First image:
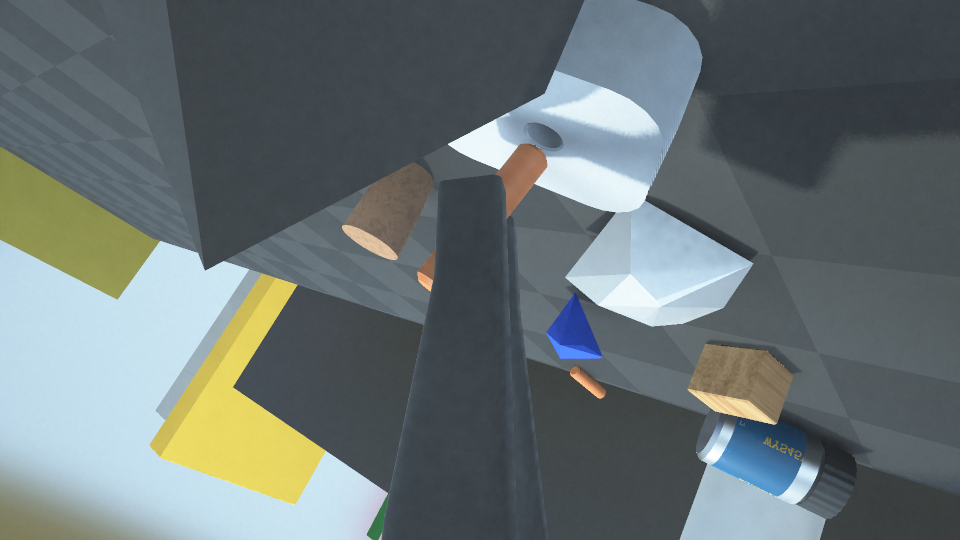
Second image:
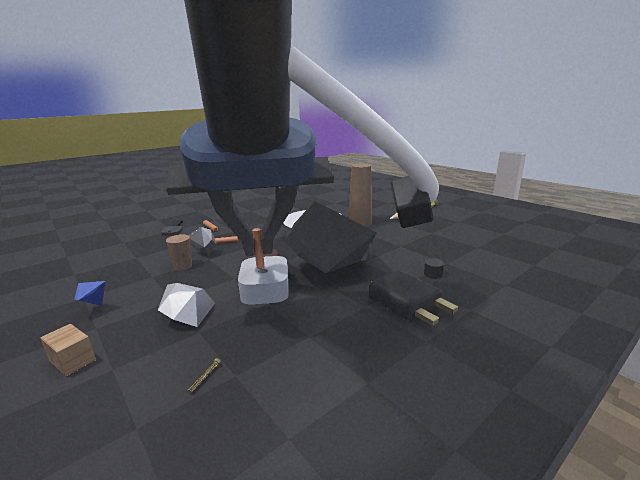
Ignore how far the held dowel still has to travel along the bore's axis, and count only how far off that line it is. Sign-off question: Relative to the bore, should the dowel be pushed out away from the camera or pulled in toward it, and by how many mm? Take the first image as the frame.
In toward the camera, 1.7 mm
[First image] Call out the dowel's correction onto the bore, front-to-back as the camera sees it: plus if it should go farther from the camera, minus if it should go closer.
-1.7 mm
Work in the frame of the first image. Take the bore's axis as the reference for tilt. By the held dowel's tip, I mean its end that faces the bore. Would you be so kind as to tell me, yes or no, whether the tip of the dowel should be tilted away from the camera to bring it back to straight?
Yes
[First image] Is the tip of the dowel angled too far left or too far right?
Too far right
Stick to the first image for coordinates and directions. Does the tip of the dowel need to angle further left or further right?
Further left
